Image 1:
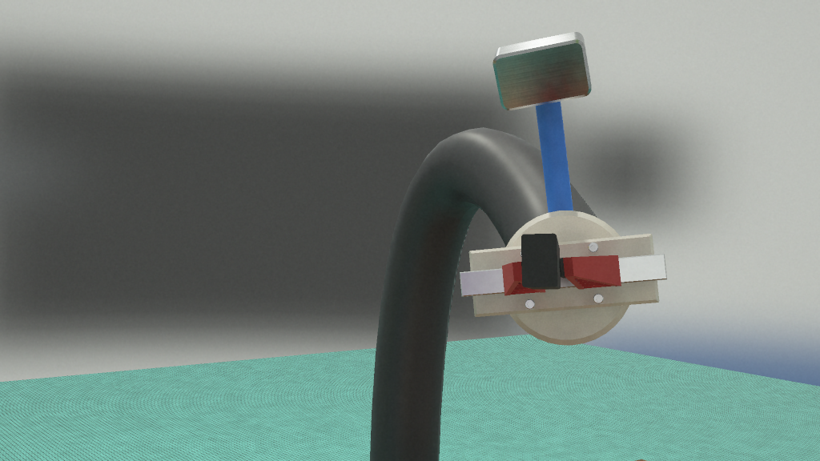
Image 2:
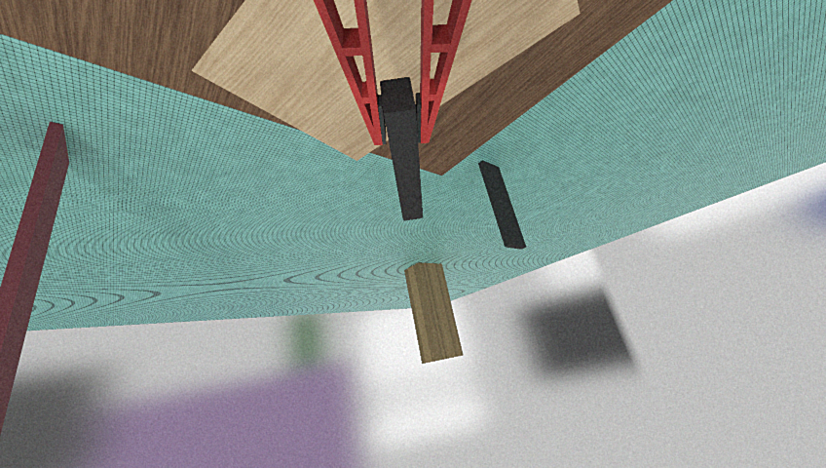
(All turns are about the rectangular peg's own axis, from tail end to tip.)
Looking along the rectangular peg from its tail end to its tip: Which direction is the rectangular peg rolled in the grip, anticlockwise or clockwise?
Anticlockwise
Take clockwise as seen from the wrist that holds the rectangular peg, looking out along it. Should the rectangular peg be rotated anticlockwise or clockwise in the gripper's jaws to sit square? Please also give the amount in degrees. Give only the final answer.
4° clockwise
